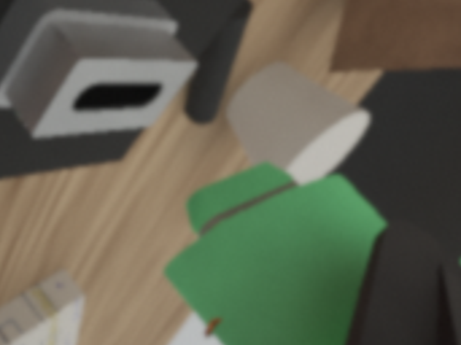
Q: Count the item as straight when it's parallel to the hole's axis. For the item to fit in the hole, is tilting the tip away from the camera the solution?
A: No
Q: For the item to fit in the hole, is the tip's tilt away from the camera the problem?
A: Yes
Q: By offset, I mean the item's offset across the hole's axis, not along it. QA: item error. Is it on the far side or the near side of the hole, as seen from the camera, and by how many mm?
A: Near side, 2 mm
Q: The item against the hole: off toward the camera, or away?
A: toward the camera
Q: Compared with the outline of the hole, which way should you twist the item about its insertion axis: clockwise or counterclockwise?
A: Twist it clockwise.
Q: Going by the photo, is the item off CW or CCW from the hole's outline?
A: It's off 18° CCW.
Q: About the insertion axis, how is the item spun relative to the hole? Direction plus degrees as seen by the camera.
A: CCW 18°
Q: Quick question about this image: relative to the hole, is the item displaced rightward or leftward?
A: It's displaced rightward.
